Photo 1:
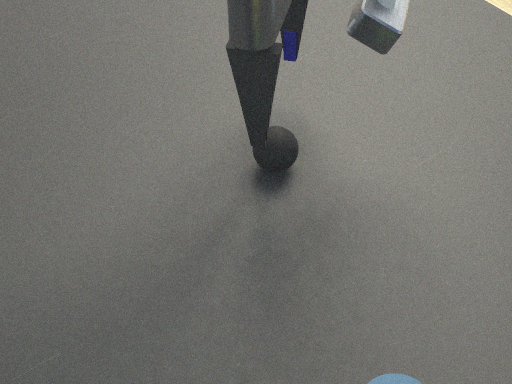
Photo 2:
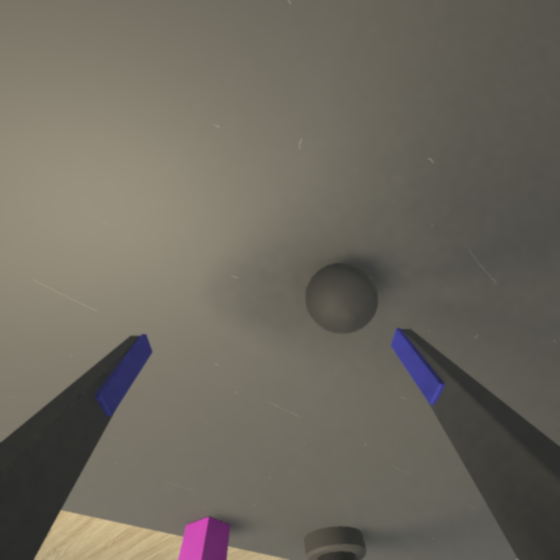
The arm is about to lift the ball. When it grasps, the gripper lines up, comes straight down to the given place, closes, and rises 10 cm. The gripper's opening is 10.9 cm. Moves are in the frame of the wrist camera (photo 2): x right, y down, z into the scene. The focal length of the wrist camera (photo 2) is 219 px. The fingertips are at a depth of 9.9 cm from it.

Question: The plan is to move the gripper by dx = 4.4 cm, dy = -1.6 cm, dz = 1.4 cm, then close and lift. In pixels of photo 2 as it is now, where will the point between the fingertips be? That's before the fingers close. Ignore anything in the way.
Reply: (359, 300)

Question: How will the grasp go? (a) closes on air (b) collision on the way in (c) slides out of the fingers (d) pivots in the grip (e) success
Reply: e

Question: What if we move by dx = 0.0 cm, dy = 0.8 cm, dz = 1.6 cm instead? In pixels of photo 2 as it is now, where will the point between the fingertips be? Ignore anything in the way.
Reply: (274, 347)

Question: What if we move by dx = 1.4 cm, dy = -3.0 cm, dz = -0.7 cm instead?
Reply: (306, 272)

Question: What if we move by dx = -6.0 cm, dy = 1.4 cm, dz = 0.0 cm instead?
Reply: (140, 371)

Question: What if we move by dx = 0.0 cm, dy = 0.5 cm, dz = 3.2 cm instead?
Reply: (275, 334)

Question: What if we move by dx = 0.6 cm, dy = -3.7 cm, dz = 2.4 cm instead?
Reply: (285, 261)

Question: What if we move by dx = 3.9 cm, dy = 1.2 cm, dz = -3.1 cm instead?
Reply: (397, 405)
